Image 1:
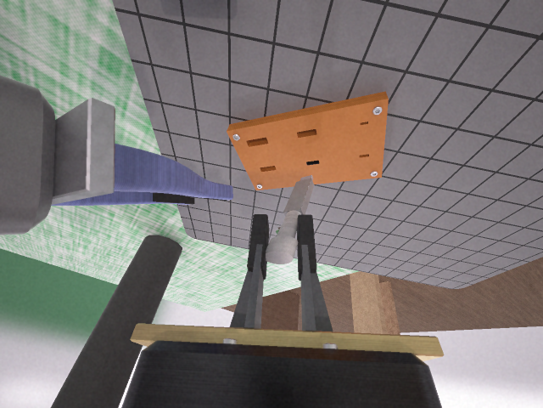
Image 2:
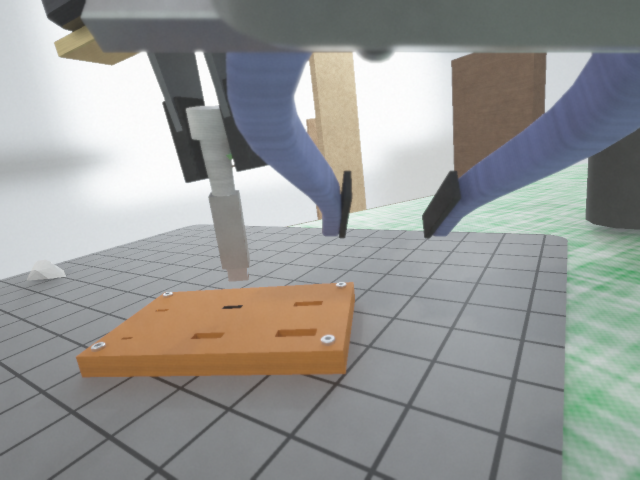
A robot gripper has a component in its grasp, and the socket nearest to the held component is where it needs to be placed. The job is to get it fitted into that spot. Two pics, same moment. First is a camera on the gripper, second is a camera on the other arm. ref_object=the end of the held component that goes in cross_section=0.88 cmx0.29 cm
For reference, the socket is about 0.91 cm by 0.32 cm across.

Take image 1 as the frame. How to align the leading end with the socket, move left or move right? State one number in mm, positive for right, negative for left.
3.5
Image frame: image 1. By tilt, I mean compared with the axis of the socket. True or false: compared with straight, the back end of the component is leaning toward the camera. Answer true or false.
true
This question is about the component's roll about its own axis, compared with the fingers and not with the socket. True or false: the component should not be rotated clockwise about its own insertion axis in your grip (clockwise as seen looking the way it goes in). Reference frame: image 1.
False
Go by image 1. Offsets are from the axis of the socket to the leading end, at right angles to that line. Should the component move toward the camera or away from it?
toward
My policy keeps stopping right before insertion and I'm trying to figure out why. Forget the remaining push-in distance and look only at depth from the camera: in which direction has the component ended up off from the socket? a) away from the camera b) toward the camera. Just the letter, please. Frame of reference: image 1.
a
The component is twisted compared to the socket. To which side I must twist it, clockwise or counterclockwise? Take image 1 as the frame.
Clockwise
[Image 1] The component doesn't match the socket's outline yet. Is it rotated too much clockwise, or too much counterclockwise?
It's rotated too much counterclockwise.
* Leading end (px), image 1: (307, 177)
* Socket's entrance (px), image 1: (312, 162)
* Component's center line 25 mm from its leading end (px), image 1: (299, 198)
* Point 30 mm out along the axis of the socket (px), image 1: (311, 192)
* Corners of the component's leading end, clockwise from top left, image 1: (301, 177), (312, 174), (313, 178), (302, 180)
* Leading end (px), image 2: (239, 279)
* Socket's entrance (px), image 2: (232, 307)
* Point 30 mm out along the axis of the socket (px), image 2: (220, 243)
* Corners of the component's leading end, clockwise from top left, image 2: (230, 278), (248, 276), (248, 280), (229, 281)
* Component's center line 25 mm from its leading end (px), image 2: (230, 230)
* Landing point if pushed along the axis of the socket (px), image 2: (243, 303)
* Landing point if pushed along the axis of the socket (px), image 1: (307, 166)
